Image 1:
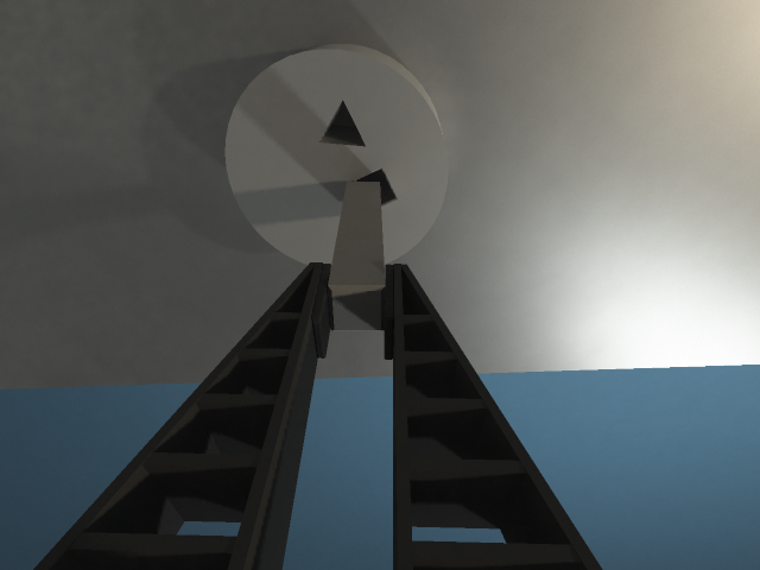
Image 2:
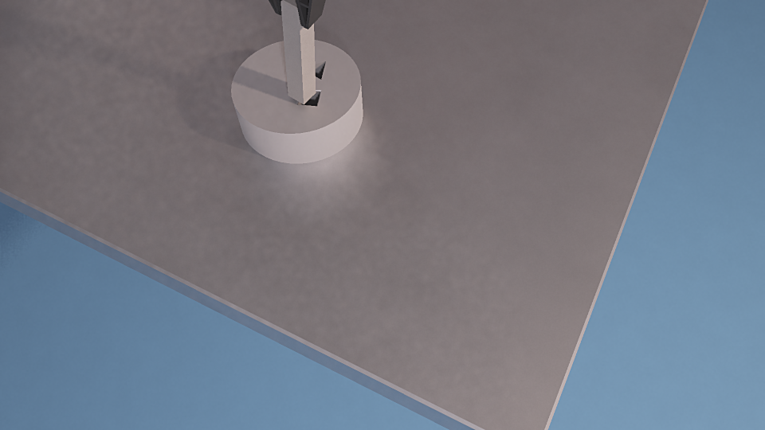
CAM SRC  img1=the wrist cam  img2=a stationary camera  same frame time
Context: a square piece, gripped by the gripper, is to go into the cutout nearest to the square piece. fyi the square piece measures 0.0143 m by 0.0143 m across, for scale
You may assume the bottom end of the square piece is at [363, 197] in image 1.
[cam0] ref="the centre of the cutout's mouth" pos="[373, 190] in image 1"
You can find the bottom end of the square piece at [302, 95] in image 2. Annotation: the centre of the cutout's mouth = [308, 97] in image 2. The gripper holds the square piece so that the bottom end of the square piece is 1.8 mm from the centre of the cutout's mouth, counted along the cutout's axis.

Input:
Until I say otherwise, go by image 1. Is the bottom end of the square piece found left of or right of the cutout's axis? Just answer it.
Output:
Left

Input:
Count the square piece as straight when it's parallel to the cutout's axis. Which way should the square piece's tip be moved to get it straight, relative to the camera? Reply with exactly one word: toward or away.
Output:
toward

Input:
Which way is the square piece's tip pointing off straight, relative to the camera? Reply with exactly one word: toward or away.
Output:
away

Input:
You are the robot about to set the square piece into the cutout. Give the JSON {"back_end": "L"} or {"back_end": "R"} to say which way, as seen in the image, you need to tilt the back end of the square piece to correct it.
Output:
{"back_end": "L"}

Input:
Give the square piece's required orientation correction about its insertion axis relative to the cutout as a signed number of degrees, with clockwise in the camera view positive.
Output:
-26°

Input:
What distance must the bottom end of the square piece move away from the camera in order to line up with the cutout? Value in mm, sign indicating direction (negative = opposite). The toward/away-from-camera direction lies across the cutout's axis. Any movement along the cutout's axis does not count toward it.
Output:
-3.2

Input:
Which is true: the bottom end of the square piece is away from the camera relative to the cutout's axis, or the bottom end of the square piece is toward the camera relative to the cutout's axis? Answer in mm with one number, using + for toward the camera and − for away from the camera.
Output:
-3.2
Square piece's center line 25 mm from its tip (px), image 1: [362, 218]
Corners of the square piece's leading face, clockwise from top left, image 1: [349, 183], [377, 183], [377, 210], [350, 210]
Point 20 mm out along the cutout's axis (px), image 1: [369, 209]
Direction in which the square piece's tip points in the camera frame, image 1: [-0.02, -0.52, 0.85]
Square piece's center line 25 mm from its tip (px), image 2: [300, 70]
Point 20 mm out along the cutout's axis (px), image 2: [305, 77]
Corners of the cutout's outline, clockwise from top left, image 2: [301, 89], [320, 90], [316, 105], [297, 103]
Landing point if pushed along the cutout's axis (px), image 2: [302, 96]
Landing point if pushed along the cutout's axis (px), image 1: [364, 195]

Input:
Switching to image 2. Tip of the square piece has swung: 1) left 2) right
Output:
1

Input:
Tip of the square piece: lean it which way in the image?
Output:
Right

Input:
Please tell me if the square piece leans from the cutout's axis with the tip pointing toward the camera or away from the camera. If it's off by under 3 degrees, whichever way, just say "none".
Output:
none

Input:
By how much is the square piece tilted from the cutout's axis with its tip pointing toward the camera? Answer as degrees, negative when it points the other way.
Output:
-1
